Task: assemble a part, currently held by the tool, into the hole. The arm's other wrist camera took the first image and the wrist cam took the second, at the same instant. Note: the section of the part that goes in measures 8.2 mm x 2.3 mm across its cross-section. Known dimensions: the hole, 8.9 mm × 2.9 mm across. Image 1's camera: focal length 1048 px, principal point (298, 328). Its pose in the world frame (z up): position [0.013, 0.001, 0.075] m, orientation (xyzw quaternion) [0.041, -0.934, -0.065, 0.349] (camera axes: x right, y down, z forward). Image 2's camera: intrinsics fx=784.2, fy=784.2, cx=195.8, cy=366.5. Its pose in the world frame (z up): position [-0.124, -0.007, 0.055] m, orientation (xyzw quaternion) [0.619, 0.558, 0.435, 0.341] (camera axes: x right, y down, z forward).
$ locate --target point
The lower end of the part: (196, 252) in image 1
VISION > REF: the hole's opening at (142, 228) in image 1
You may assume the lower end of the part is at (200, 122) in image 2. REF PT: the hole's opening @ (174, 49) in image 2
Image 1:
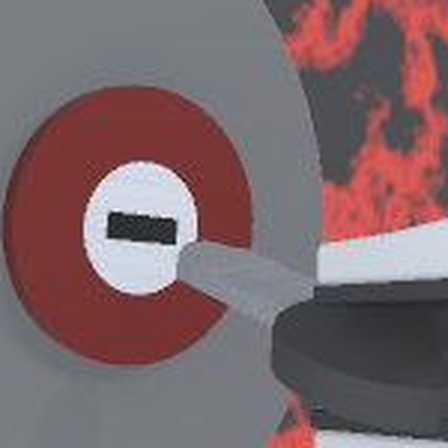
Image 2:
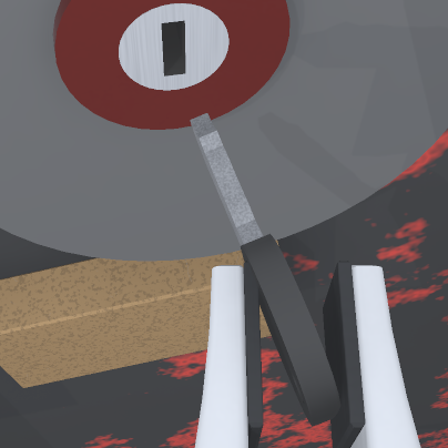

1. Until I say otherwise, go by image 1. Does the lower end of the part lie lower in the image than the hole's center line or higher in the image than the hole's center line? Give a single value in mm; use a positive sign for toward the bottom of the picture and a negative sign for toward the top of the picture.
1.6

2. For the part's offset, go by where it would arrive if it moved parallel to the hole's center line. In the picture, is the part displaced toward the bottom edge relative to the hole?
Yes

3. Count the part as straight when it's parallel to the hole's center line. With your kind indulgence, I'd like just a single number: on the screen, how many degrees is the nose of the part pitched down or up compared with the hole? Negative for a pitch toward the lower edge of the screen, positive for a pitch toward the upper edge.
+10°

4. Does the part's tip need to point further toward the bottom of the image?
Yes

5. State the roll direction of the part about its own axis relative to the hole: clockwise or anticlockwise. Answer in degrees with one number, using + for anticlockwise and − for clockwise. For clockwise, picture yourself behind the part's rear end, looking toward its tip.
12

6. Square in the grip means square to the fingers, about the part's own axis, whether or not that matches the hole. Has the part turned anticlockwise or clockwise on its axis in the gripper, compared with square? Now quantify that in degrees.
12° anticlockwise

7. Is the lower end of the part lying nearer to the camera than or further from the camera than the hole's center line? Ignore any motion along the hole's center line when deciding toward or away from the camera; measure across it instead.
nearer
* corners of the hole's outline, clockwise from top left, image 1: (108, 210), (178, 219), (175, 245), (105, 238)
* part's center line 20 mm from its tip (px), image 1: (324, 314)
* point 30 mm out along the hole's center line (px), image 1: (329, 255)
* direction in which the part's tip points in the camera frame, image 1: [-0.62, -0.31, 0.72]
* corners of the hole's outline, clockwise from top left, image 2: (161, 23), (184, 20), (185, 73), (163, 76)
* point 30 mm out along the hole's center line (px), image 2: (213, 249)
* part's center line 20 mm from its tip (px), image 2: (257, 255)
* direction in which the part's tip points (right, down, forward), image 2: [-0.32, -0.87, 0.38]
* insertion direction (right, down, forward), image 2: [-0.16, -0.91, 0.39]
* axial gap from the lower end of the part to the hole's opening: 11.4 mm
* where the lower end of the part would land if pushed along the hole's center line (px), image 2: (186, 52)
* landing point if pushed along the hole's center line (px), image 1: (134, 242)

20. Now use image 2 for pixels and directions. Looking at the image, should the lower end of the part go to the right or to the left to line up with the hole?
left

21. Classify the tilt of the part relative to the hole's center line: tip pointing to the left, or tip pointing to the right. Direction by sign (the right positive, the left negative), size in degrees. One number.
-10
